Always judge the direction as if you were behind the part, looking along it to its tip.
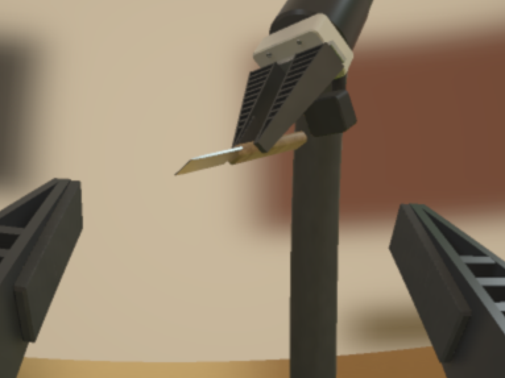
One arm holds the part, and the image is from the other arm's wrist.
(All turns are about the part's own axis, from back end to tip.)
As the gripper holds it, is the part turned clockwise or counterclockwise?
clockwise
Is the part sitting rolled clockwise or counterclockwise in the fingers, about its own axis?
clockwise
